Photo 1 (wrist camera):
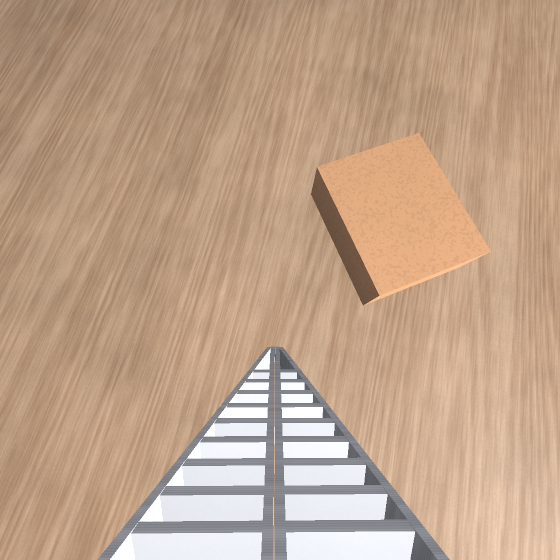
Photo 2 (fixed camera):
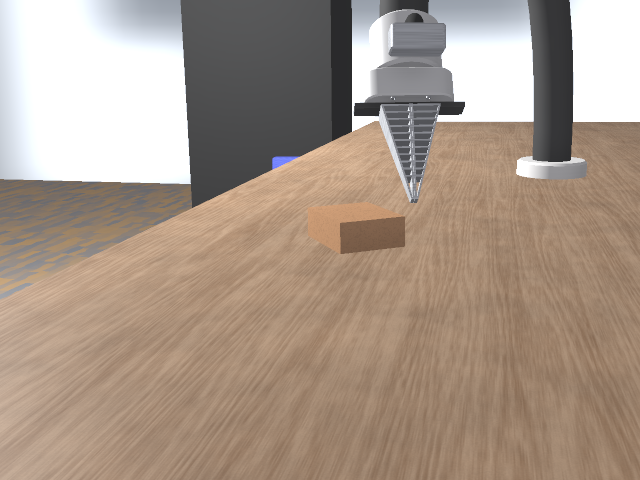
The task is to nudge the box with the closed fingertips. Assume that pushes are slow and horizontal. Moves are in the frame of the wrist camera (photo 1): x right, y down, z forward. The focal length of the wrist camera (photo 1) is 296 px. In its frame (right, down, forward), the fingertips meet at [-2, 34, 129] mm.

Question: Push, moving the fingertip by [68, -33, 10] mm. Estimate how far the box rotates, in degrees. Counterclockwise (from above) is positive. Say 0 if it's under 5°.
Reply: 22

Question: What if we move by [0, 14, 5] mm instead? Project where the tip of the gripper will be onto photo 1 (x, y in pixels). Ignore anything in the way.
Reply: [275, 385]
